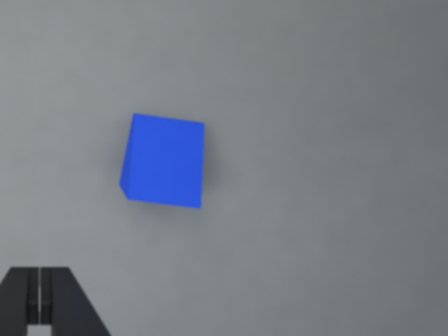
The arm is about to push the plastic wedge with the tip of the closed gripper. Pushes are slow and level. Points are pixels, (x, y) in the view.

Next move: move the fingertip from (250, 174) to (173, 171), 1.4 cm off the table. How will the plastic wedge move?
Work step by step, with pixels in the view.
In the view, it goes mostly left.
The center of mass is at (161, 167). Projected to the push's height, it's at (164, 170).
The push's line passes through the center of mass.
Pushing left, through the center of mass, slides it with almost no turn.
Answer: It slides along with almost no turn.
